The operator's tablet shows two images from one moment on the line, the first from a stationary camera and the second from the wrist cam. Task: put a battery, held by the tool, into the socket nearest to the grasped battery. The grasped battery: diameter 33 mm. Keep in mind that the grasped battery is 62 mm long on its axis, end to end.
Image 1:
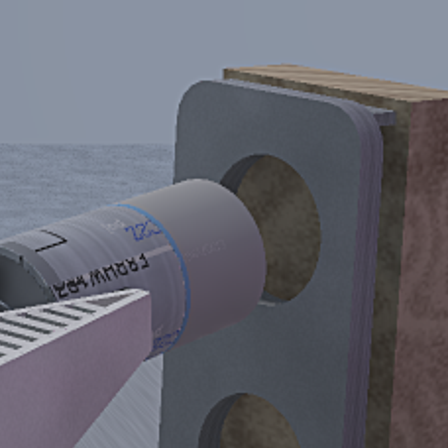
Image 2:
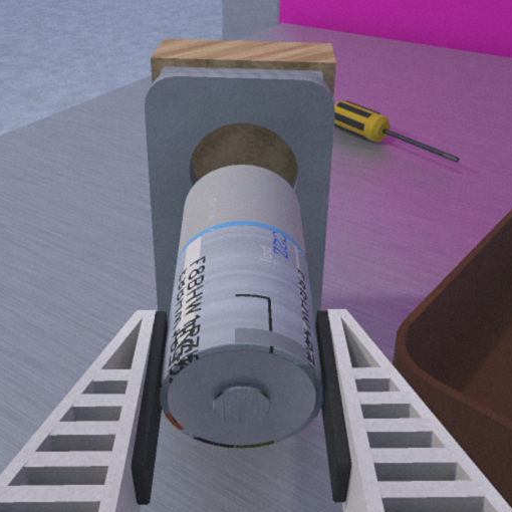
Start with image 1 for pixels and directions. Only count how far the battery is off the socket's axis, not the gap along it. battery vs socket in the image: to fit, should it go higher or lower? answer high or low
high
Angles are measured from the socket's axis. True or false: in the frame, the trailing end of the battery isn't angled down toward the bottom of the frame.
False
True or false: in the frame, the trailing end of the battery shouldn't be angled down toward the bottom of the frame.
True
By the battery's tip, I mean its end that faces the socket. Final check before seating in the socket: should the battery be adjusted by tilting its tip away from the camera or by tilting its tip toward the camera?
It should be adjusted by tilting its tip 2° toward the camera.
